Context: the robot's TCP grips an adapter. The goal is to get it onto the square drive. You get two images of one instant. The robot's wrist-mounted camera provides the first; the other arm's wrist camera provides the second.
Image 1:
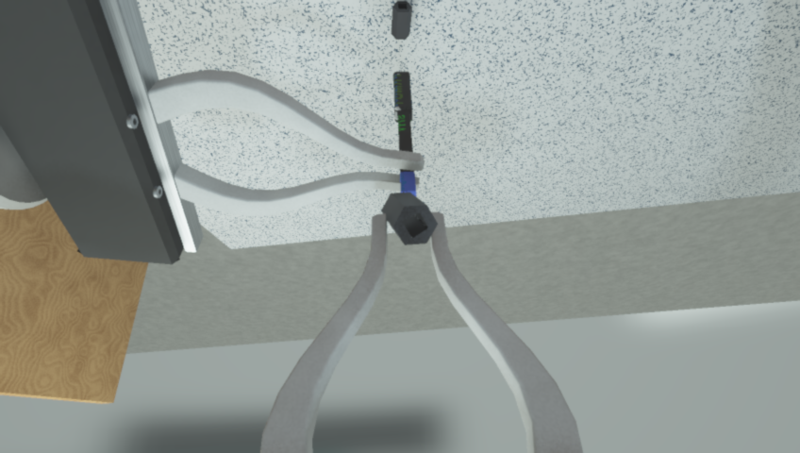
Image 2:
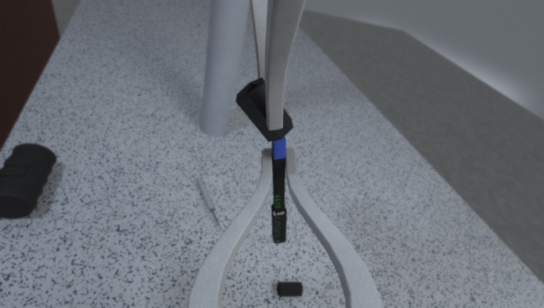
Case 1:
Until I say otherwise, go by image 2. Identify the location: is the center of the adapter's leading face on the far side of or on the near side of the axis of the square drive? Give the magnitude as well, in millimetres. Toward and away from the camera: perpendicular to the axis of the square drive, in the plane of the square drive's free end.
near side, 3 mm
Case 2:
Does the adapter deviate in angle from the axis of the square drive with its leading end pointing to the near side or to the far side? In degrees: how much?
near side, 6.5 degrees
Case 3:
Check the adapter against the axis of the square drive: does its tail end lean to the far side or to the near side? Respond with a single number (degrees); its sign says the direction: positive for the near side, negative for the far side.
-6.5
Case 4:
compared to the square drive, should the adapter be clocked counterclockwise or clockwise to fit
clockwise
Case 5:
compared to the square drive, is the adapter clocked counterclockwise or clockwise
counterclockwise
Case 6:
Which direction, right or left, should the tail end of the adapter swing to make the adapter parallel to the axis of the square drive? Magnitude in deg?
right, 32.1 degrees
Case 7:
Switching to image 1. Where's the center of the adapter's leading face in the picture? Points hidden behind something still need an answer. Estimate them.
[400, 209]
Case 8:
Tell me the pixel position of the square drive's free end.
[408, 197]
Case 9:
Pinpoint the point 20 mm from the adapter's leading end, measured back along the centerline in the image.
[412, 221]
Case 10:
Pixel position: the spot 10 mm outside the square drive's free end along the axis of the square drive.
[409, 214]
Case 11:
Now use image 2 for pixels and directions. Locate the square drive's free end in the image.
[278, 136]
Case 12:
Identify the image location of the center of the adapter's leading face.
[280, 130]
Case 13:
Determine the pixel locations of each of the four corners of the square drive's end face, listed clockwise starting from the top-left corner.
[271, 133], [283, 131], [286, 140], [273, 142]
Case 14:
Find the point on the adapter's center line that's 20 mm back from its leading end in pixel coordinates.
[255, 98]
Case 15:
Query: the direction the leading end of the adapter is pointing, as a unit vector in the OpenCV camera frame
[0.55, 0.66, 0.52]
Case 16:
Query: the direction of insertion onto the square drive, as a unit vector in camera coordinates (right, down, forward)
[0.02, 0.70, 0.71]
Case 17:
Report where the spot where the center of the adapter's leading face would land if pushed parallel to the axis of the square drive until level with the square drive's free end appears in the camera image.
[280, 141]
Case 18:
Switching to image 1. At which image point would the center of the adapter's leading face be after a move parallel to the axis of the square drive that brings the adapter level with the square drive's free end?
[399, 197]
